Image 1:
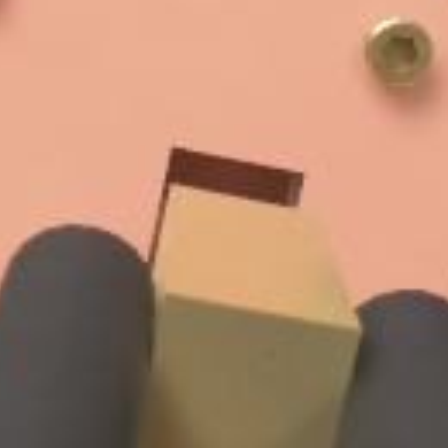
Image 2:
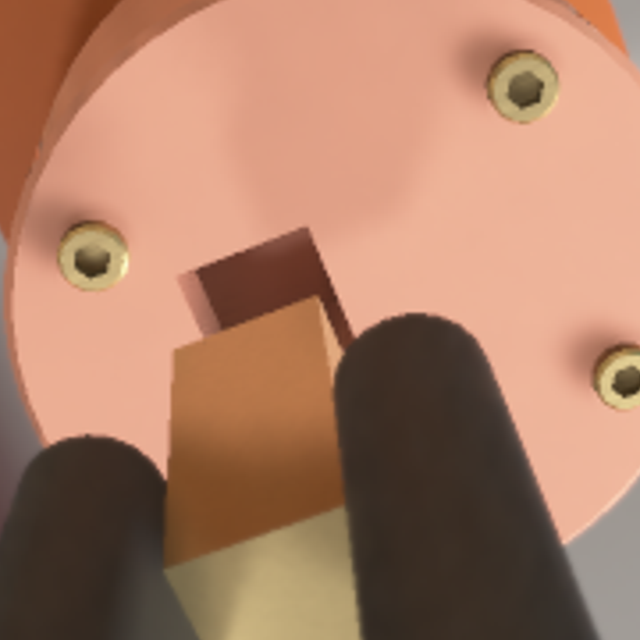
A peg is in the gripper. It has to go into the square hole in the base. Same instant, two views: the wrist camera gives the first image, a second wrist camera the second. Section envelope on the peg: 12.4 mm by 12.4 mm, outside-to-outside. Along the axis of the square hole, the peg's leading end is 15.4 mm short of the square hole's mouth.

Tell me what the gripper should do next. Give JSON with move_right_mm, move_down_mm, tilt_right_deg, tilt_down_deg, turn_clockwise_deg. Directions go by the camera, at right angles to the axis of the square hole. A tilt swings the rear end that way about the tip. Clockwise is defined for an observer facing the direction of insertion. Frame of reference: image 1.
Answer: {"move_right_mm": -0.1, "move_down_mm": 0.0, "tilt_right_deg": 0, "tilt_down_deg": 0, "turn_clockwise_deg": 0}
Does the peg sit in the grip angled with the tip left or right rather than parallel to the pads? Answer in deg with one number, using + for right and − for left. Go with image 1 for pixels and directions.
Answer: 0
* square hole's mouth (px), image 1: [224, 224]
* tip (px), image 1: [229, 269]
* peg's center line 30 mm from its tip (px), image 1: [242, 391]
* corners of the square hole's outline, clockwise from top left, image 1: [171, 146], [305, 173], [276, 301], [144, 275]
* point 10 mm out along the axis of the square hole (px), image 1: [226, 252]
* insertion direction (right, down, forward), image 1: [-0.02, -0.06, 1.00]
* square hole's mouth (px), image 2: [267, 311]
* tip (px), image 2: [273, 386]
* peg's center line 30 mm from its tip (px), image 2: [292, 593]
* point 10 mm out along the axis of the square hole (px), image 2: [271, 358]
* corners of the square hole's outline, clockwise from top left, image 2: [174, 276], [307, 225], [358, 345], [229, 394]
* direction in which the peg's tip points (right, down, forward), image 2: [-0.04, -0.24, 0.97]
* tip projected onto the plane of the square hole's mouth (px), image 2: [267, 312]
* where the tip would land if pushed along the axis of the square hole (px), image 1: [225, 224]
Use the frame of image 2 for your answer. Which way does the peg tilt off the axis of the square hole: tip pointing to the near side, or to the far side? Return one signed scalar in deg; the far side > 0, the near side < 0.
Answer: 0
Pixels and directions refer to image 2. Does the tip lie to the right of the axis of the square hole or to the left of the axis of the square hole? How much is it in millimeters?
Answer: left, 0.1 mm
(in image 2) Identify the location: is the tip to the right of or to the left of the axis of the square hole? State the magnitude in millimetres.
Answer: left, 0.1 mm
